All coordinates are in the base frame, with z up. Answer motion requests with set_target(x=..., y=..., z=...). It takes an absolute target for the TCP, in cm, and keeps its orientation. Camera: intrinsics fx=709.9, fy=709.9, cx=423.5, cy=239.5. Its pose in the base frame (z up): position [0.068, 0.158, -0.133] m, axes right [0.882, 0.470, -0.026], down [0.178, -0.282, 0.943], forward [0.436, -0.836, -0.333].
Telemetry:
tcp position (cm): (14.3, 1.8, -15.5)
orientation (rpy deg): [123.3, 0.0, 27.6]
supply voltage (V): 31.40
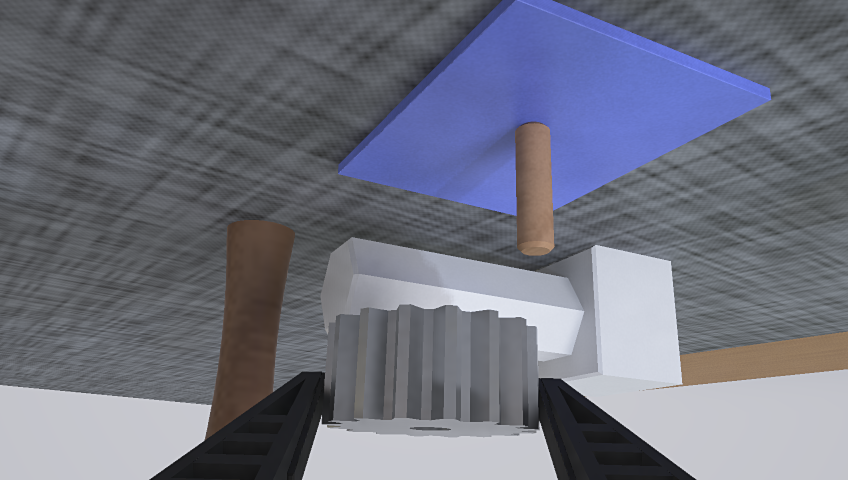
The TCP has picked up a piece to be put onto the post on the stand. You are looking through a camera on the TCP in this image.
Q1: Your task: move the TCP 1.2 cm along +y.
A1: set_target(x=14.3, y=3.0, z=-15.5)

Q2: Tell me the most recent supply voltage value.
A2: 31.40 V

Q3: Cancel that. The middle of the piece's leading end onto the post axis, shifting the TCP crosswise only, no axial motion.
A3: set_target(x=15.4, y=4.2, z=-15.5)
